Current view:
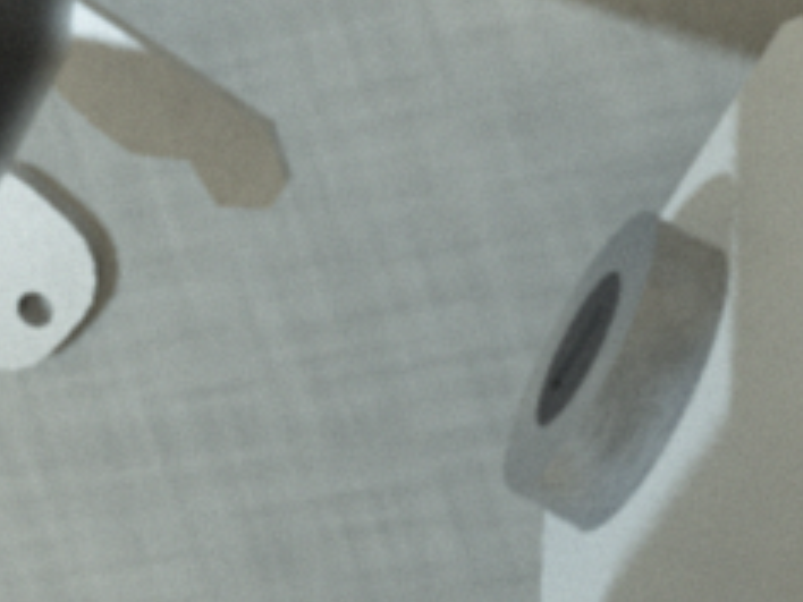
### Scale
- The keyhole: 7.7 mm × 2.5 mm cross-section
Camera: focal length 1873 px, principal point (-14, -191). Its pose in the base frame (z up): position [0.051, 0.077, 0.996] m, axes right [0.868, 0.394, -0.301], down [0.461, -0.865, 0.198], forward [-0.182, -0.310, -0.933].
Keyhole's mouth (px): (578, 348)
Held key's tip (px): (281, 191)
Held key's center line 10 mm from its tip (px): (159, 108)
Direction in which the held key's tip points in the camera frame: [0.82, 0.54, -0.18]
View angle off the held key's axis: 87 degrees
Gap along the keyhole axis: 26.2 mm
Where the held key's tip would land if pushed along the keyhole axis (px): (636, 389)
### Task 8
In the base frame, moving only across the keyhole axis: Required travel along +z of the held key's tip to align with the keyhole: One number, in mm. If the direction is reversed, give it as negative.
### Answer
-19.1
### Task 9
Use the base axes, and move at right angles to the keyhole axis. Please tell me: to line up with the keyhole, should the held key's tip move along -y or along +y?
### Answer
-y
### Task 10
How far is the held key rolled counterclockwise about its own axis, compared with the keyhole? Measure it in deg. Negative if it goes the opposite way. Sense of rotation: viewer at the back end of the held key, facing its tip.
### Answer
0
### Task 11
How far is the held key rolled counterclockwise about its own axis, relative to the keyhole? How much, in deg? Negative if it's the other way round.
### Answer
0
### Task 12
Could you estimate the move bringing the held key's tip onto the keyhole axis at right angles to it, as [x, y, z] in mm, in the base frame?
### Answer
[0.0, -8.1, -19.1]
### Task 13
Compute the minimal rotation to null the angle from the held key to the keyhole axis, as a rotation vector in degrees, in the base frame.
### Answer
[0, 2, 5]
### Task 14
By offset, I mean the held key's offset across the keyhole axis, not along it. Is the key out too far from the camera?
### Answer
No
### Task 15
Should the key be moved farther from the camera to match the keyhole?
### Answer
Yes
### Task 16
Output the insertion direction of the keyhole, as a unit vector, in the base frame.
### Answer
[1.00, 0.00, 0.00]
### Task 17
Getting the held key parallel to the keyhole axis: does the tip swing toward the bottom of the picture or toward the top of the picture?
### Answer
Up
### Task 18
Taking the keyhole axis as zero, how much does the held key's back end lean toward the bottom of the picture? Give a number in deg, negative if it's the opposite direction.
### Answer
-5
